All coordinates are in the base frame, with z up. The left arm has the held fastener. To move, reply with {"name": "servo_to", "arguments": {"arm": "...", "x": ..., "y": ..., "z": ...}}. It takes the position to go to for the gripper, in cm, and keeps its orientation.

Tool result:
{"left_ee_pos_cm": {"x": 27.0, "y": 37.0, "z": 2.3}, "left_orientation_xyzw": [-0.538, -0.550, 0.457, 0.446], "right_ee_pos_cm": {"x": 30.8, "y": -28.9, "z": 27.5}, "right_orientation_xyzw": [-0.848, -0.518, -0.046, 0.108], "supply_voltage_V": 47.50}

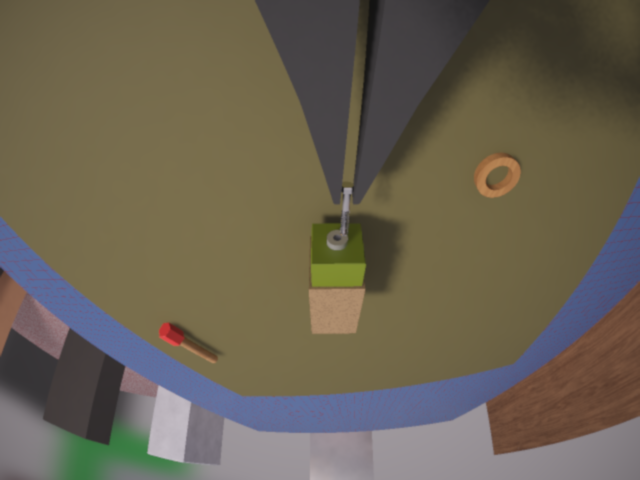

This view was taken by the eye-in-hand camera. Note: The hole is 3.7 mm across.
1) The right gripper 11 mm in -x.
{"name": "servo_to", "arguments": {"arm": "right", "x": 29.7, "y": -28.9, "z": 27.5}}
